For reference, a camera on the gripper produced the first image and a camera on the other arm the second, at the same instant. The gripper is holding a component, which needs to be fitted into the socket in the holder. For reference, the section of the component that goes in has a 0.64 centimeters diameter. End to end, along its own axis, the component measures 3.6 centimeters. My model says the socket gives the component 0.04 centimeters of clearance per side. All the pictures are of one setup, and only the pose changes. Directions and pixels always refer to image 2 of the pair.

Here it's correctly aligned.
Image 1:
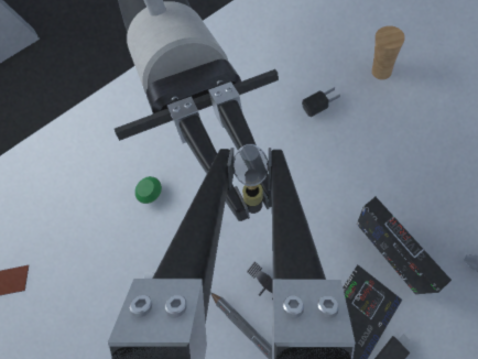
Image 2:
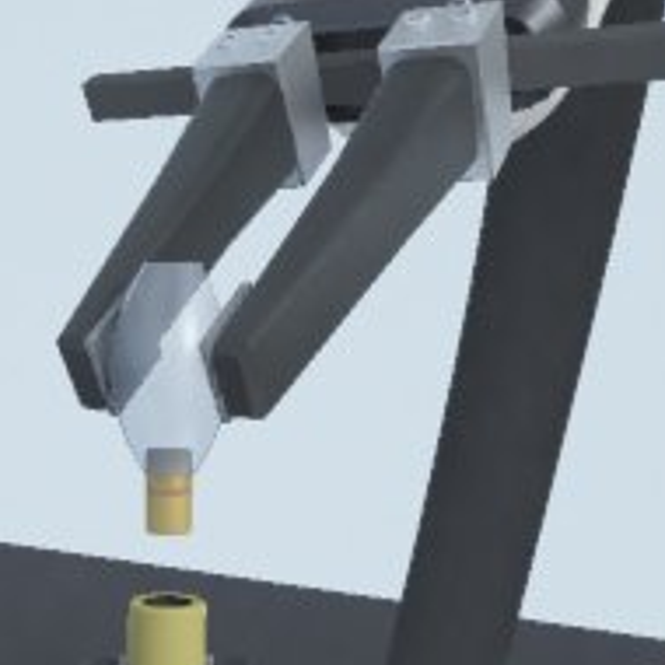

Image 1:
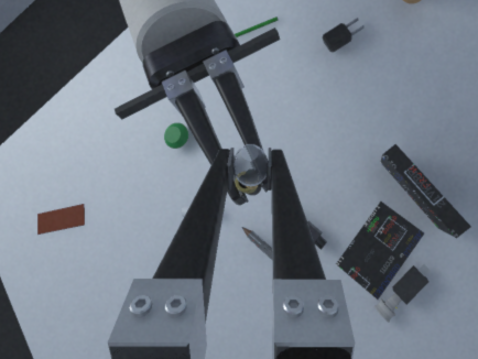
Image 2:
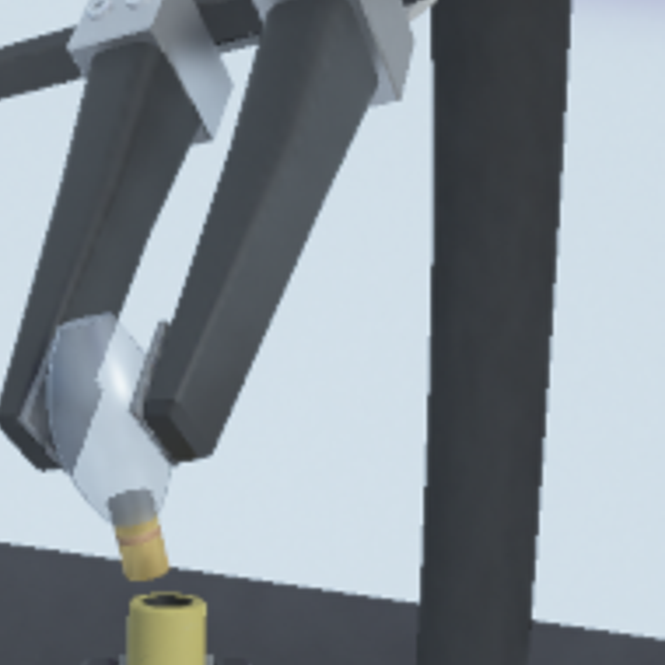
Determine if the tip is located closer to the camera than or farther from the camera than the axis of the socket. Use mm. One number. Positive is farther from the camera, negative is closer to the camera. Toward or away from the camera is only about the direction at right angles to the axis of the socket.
3.4
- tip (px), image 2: (147, 572)
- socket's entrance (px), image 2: (167, 601)

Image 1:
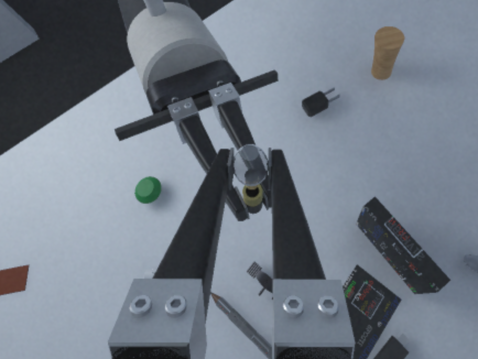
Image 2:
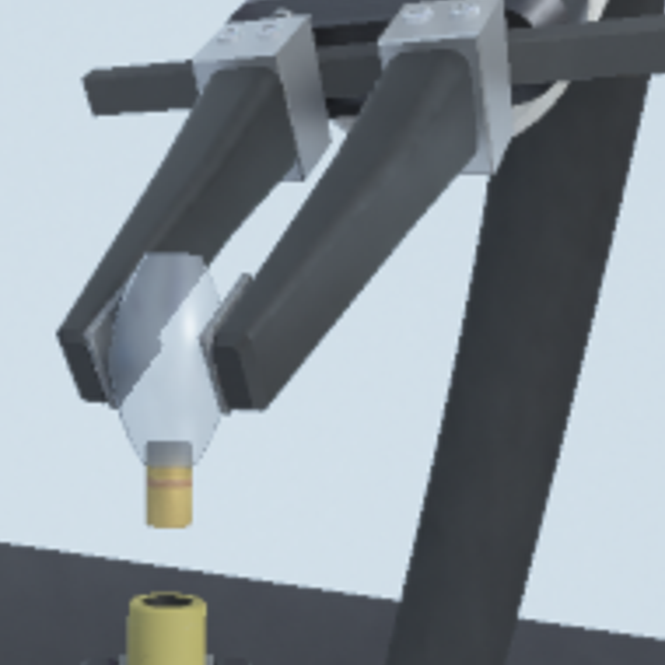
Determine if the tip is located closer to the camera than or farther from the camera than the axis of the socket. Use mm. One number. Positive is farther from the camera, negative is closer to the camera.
0.0
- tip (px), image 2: (168, 524)
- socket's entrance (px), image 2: (167, 601)

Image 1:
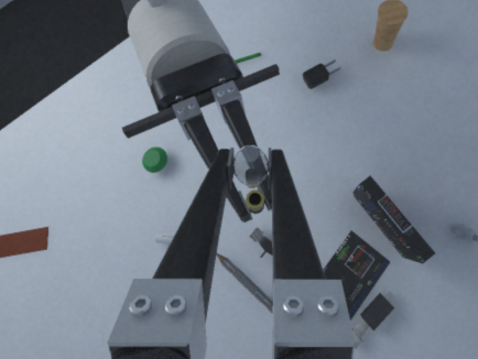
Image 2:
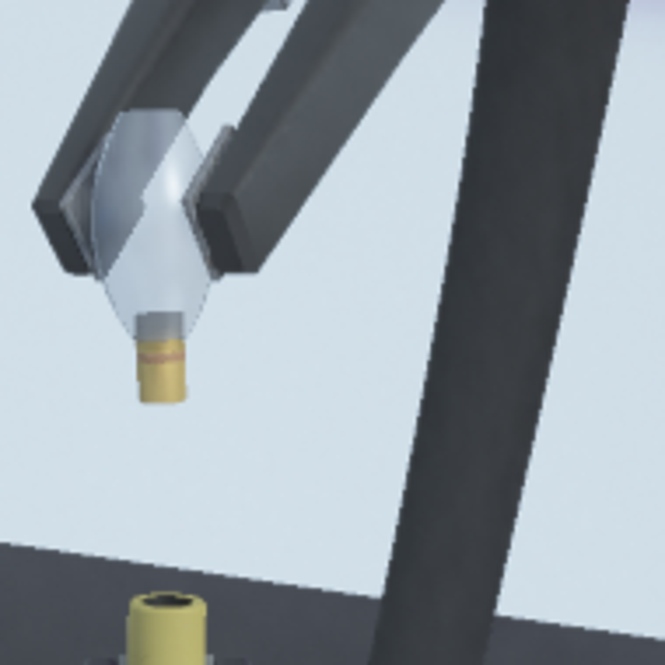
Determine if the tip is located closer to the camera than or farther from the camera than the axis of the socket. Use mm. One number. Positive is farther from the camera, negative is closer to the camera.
-3.6
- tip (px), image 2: (162, 400)
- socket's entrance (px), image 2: (167, 601)

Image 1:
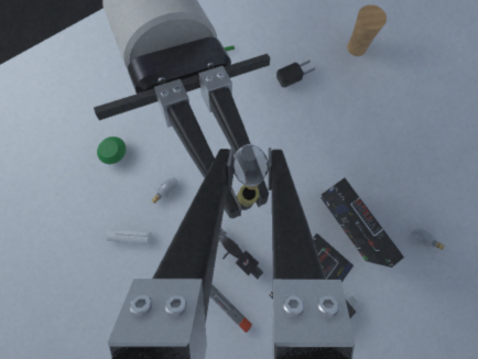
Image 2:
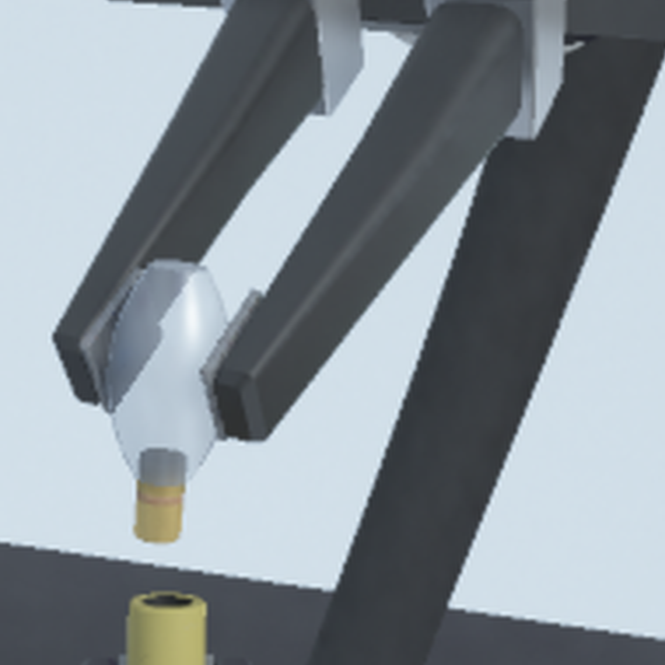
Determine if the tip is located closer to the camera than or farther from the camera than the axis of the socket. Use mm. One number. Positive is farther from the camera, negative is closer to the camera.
-2.5
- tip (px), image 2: (156, 535)
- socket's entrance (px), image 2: (167, 601)

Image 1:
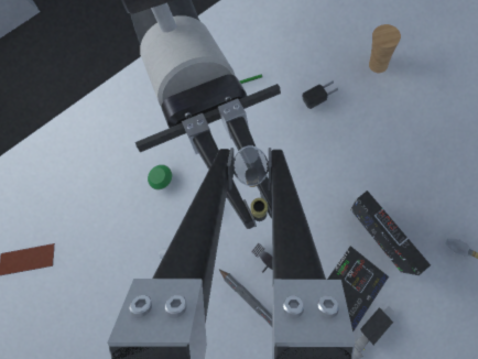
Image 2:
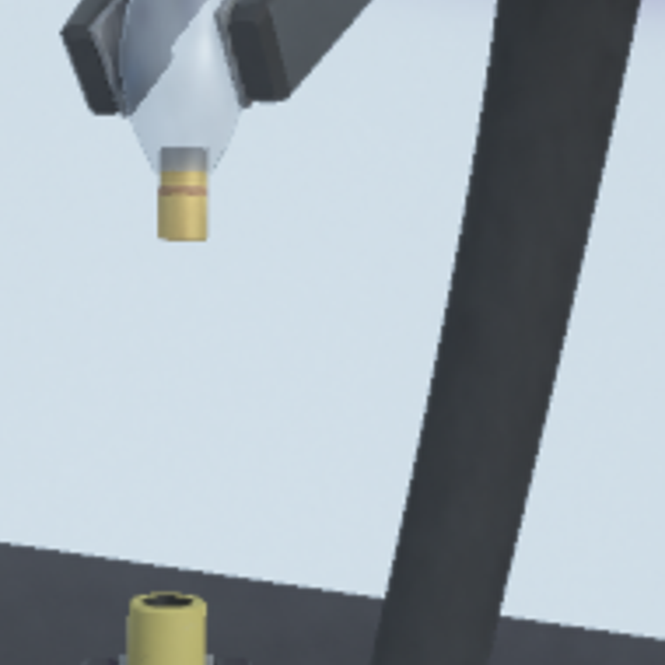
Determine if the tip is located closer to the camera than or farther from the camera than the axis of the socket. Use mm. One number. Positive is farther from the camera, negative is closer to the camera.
-3.2
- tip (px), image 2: (182, 240)
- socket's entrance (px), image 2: (167, 601)
